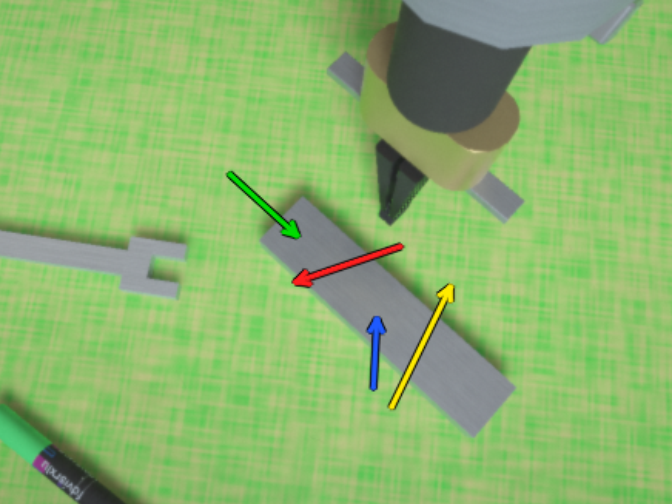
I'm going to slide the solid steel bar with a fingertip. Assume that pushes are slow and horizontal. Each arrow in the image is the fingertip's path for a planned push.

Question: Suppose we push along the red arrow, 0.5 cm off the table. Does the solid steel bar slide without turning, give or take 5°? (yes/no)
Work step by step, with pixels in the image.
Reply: The push goes from (400, 246) to (296, 281).
In the image, it goes mostly left.
The center of mass is at (382, 314).
The push's line passes above the center of mass.
Pushing left, above the center of mass, turns it counterclockwise.
Answer: no
